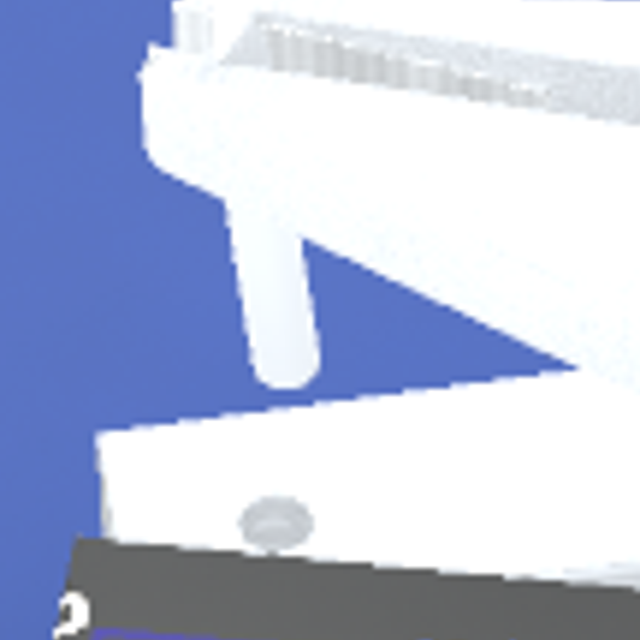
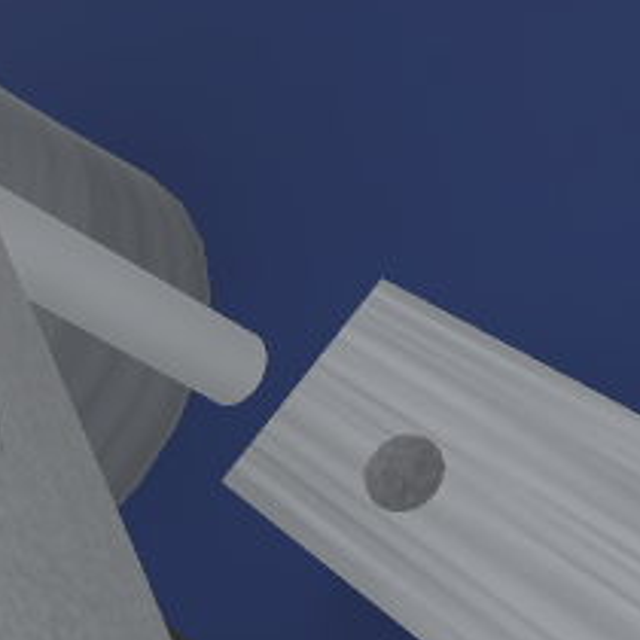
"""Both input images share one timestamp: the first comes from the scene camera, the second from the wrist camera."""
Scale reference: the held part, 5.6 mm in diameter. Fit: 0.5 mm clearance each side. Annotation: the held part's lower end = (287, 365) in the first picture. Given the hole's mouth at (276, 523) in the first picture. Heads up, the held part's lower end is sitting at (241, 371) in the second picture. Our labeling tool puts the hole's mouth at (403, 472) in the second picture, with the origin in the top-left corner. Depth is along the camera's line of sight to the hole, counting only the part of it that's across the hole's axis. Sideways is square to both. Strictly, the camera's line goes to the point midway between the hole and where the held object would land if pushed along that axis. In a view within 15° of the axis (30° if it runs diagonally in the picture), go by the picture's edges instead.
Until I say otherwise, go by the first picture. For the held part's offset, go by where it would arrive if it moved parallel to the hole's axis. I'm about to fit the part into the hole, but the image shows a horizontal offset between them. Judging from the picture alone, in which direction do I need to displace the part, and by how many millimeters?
Left, 1.4 mm.

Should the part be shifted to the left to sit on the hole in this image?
Yes

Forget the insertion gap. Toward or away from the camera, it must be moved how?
Away from the camera

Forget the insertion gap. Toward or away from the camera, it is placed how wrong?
Too much toward the camera

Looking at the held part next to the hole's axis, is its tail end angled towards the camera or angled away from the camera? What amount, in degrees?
9.5 degrees towards

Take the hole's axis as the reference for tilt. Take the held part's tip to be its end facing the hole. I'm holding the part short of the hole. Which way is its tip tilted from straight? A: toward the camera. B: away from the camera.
B
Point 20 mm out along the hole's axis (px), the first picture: (270, 360)
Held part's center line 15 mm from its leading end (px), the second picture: (87, 284)
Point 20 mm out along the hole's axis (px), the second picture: (268, 349)
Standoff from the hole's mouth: 21.8 mm
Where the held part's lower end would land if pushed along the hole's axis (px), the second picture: (392, 504)
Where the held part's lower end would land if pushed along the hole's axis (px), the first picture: (292, 543)
